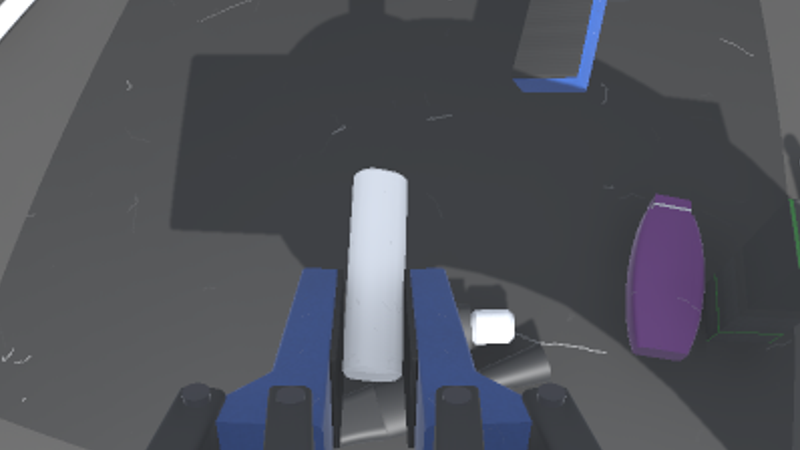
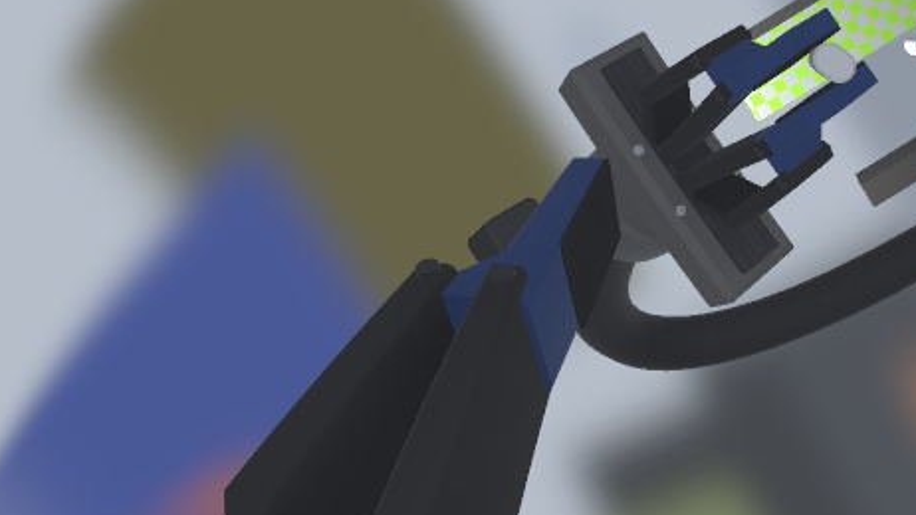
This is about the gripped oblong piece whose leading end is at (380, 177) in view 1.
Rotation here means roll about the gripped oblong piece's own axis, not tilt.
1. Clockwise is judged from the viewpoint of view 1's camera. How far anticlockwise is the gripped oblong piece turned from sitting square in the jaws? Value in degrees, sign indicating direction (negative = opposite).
-17.1
